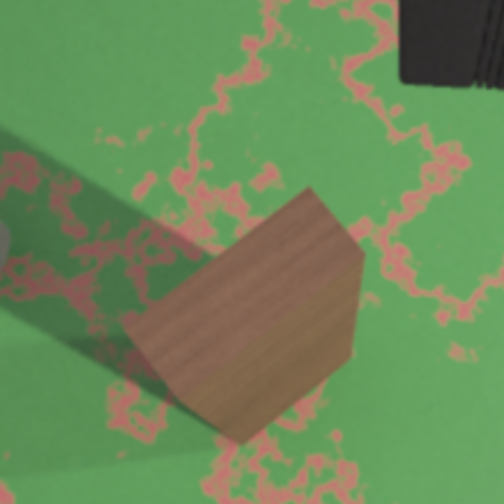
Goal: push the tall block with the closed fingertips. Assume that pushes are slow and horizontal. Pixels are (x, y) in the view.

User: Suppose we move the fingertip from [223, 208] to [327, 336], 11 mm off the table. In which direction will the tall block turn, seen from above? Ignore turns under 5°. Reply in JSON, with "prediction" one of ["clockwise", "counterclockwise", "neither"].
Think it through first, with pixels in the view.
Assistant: In the view, it goes mostly down.
The center of mass is at [267, 347]. Projected to the push's height, it's at [278, 376].
The push's line passes right of the center of mass.
Pushing down, right of the center of mass, turns it clockwise.
Answer: {"prediction": "clockwise"}
